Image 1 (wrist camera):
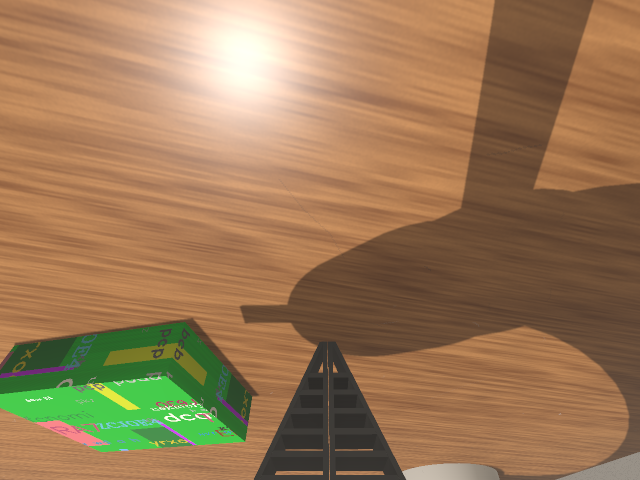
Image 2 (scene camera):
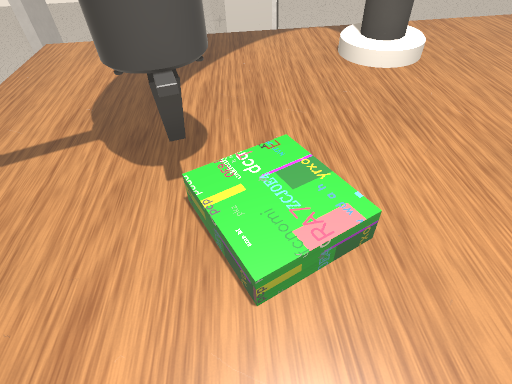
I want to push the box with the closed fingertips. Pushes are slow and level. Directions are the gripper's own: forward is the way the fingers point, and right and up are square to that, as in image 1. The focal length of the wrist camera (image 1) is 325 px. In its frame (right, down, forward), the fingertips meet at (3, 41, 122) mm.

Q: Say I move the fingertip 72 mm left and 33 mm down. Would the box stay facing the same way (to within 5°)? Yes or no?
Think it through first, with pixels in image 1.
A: The push goes from (327, 349) to (168, 388).
In image 1, it goes mostly left.
The center of mass is at (137, 396).
The push's line passes through the center of mass.
Pushing left, through the center of mass, slides it with almost no turn.
Answer: Yes

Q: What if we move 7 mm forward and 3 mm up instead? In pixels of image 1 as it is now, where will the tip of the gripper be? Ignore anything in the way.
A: (327, 328)

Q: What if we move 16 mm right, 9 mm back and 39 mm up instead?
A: (386, 306)
